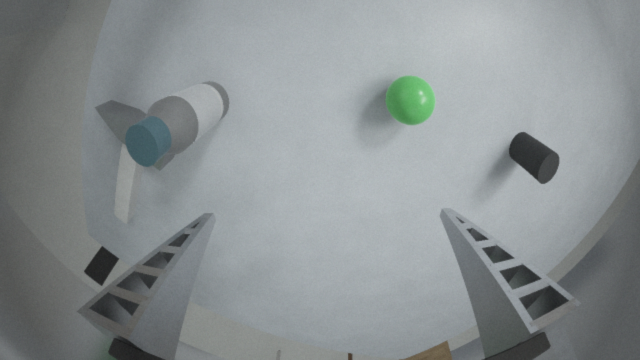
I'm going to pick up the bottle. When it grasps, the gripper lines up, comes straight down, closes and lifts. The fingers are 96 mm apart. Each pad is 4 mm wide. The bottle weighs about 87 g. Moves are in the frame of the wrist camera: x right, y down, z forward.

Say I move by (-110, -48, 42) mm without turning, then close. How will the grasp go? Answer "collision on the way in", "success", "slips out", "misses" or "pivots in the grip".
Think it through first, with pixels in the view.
Open fingertips: (120, 138) and (222, 123)
Their height above the table: 79 mm
Way in: clear.
The fingers overlap it by 25 mm from their tips.
Width at the pads: 35 mm
Once gripped, the pads press on it about 25° from head-on.
Weight: about 87 g
Center of mass: (185, 116), 0 mm horizontally from the middle of where it's gripped
The pads can hold that.
Answer: success
